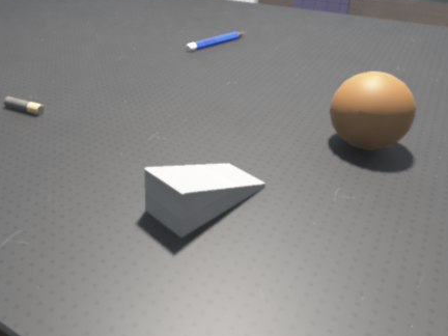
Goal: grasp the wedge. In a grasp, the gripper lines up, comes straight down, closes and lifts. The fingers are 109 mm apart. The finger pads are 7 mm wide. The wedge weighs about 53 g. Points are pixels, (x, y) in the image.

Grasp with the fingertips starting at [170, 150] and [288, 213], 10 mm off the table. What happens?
It's held firmly, and lifts cleanly.
